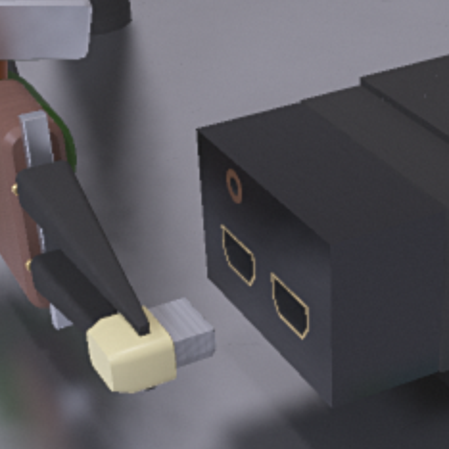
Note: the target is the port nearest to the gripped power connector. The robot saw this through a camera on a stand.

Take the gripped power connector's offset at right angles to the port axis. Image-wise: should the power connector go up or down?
Down
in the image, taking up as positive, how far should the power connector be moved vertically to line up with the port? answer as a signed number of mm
-2 mm
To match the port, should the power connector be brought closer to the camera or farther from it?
Closer
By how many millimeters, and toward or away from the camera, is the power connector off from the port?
3 mm away from the camera.
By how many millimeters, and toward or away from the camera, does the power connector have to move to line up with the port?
3 mm toward the camera.
